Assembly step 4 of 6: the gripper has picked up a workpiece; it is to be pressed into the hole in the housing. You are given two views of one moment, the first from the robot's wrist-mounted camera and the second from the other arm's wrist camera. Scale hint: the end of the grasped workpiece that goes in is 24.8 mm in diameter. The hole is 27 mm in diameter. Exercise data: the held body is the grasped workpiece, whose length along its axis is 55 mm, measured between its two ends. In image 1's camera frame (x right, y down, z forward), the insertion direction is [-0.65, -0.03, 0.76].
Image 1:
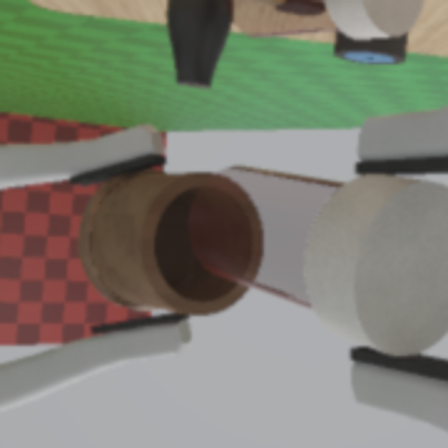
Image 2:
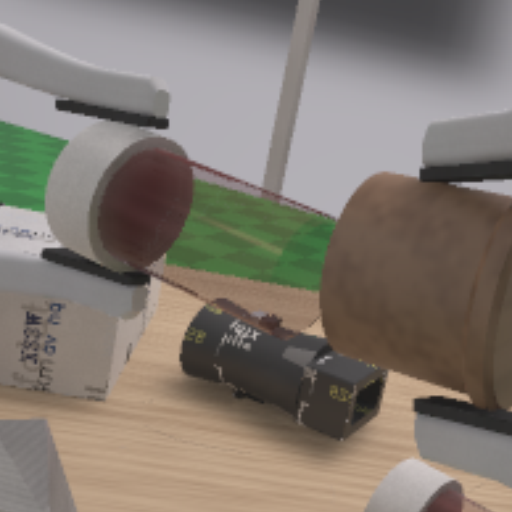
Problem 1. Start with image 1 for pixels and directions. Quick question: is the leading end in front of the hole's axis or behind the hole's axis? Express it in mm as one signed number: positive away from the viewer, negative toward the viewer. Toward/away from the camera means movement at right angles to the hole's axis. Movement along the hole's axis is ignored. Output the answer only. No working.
-0.3
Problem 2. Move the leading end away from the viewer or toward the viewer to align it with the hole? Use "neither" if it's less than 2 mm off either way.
neither
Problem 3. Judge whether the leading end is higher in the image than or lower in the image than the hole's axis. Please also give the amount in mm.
higher, 5.4 mm
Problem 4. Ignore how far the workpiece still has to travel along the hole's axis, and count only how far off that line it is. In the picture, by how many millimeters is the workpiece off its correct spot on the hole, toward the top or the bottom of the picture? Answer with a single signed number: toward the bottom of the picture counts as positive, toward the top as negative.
-5.4 mm
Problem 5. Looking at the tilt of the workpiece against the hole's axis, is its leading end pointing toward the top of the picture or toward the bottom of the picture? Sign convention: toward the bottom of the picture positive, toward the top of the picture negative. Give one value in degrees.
-8
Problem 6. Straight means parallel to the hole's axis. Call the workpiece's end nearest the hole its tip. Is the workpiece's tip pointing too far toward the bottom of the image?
No
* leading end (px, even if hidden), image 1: (234, 221)
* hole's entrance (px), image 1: (206, 243)
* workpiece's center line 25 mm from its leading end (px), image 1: (306, 240)
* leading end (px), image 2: (311, 279)
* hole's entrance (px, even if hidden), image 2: (370, 264)
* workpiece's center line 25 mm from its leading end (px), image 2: (209, 234)
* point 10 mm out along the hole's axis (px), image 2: (323, 252)
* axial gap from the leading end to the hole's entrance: 11.6 mm
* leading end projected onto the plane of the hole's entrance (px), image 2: (365, 294)
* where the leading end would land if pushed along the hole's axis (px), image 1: (206, 220)
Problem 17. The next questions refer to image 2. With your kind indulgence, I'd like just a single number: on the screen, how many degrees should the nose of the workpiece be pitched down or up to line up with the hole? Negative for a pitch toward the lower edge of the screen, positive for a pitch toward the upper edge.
+7°
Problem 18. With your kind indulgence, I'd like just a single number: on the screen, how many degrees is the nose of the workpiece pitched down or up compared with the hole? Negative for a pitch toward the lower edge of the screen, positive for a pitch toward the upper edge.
-7°
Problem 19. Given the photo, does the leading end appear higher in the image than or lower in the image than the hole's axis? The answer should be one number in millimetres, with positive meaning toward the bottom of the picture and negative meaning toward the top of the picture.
5.3
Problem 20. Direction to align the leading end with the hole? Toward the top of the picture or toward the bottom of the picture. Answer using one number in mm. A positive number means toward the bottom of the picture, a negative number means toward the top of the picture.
-5.3
